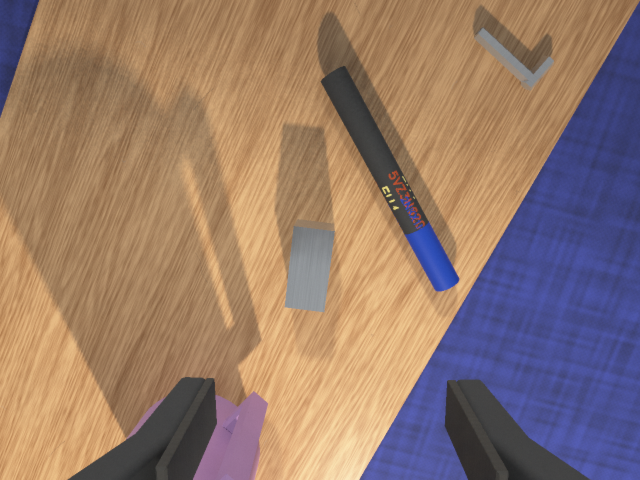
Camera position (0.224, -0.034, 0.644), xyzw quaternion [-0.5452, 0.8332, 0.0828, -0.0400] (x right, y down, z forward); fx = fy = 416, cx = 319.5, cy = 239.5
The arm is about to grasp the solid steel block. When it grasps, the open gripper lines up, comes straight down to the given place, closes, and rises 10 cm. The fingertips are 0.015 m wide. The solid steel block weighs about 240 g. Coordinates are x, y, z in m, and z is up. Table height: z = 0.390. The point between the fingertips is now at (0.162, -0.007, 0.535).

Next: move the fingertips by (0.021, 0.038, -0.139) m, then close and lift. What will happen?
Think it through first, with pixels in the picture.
Open fingertips: (207, 268) and (314, 268)
Their height above the table: 0.006 m
Way in: a finger hits the solid steel block at (316, 266).
Answer: A finger hits the solid steel block on the way in.

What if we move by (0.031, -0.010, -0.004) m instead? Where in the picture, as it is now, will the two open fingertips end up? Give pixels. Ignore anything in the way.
(202, 288) and (434, 288)

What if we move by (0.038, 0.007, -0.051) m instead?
(194, 254) and (360, 254)
